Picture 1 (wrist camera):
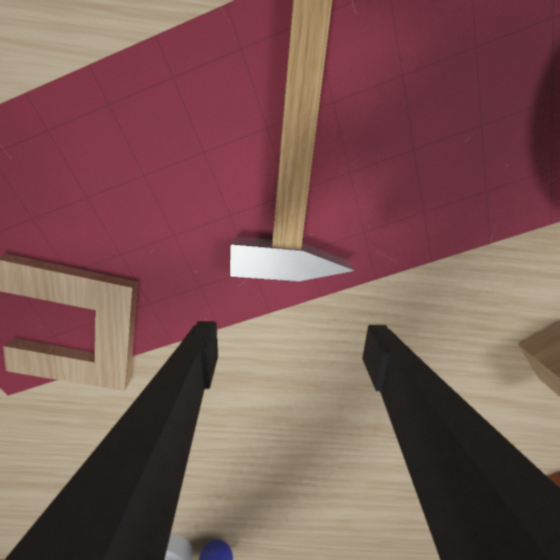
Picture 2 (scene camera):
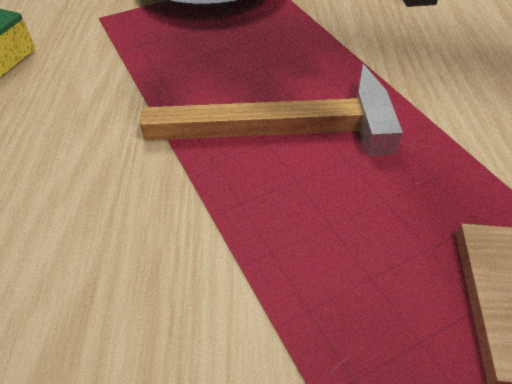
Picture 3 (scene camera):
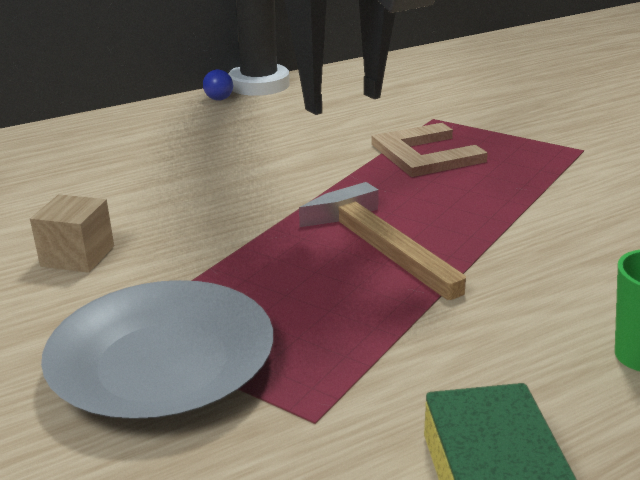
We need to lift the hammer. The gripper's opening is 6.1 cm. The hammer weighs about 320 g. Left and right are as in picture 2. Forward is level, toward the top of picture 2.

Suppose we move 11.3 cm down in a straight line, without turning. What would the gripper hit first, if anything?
The hammer
